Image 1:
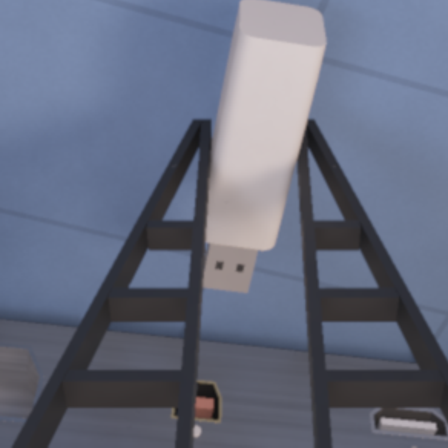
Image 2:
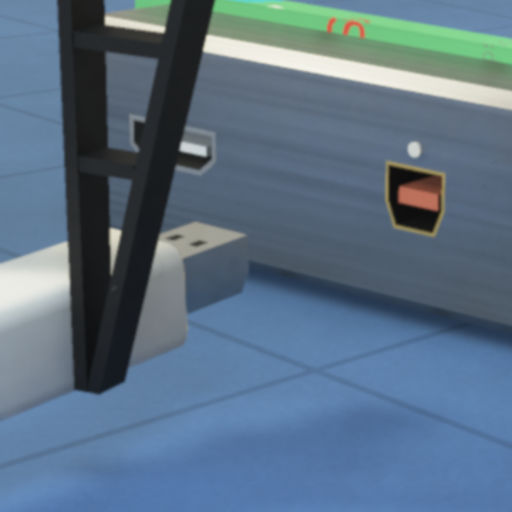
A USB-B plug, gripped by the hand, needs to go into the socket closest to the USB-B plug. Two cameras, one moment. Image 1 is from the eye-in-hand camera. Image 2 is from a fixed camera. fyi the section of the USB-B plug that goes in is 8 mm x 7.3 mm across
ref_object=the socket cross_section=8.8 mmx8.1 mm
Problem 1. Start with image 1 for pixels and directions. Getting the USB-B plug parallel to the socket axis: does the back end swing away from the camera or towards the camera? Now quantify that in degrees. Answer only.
3° towards

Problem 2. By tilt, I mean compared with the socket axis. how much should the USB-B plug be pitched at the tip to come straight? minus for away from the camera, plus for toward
-3°

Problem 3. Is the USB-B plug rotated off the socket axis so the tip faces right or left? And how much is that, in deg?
1° left

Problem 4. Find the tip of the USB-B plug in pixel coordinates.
[224, 275]

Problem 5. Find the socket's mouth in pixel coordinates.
[197, 400]

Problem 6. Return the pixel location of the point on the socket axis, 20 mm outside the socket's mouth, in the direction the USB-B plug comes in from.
[211, 332]

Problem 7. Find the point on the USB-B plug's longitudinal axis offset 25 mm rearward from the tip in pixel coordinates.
[250, 162]

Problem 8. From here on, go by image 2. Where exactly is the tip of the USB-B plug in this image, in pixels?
[224, 257]

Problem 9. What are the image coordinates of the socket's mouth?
[414, 199]

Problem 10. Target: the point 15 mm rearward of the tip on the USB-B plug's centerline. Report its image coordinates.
[126, 294]

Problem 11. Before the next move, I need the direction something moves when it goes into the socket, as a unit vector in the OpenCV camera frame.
[0.48, -0.22, 0.85]

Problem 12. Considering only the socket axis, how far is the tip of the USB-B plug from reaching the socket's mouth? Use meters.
0.0355 m

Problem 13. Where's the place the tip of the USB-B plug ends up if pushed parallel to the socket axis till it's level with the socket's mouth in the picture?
[413, 197]

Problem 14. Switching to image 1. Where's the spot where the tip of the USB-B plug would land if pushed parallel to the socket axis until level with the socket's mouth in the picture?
[198, 401]

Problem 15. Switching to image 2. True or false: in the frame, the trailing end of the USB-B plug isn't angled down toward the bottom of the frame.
False
